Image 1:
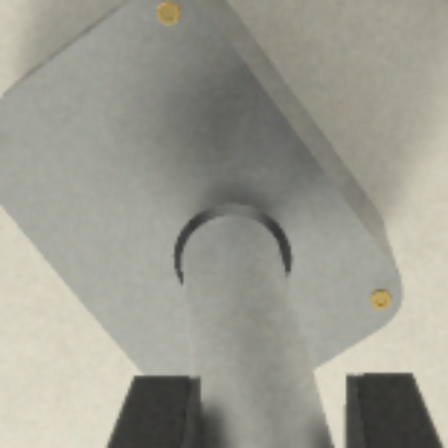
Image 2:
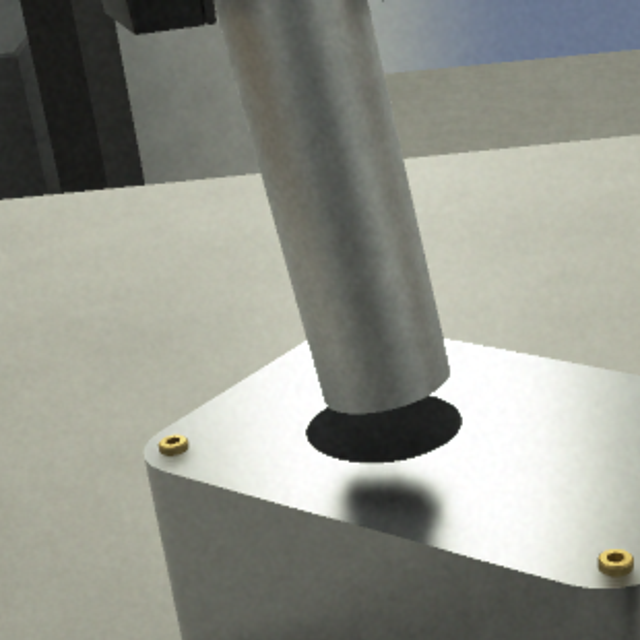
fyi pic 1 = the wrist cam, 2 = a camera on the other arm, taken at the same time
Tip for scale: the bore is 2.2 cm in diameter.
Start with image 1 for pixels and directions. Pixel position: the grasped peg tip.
x=231, y=259
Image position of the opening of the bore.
x=232, y=259
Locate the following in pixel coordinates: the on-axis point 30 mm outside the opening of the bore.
x=226, y=331
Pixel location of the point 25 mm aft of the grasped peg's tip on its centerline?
x=244, y=334
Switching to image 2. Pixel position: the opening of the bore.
x=384, y=425
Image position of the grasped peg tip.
x=387, y=384
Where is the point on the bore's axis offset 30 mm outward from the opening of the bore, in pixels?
x=363, y=216
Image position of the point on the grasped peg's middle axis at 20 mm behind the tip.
x=351, y=242
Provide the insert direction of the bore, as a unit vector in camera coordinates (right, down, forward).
[0.06, 0.86, 0.50]
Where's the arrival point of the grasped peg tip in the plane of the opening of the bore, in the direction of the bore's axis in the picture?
x=391, y=434
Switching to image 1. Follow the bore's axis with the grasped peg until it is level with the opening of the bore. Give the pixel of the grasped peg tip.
x=232, y=244
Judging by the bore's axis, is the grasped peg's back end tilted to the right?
Yes
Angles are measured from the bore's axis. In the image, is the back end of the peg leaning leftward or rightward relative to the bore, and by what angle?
Rightward, 7°
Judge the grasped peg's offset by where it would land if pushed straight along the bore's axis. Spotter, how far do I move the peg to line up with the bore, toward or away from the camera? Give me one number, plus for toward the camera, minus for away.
-3.1 mm
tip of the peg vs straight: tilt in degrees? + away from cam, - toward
-5°
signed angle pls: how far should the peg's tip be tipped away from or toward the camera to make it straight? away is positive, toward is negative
+5°
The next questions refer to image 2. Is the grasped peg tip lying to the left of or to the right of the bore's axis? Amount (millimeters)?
0.9 mm right
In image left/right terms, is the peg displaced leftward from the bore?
No
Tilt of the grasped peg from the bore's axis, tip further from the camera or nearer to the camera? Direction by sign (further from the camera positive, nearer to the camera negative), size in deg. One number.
-3
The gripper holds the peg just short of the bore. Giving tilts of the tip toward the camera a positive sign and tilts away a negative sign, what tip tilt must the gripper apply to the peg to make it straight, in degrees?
-3°
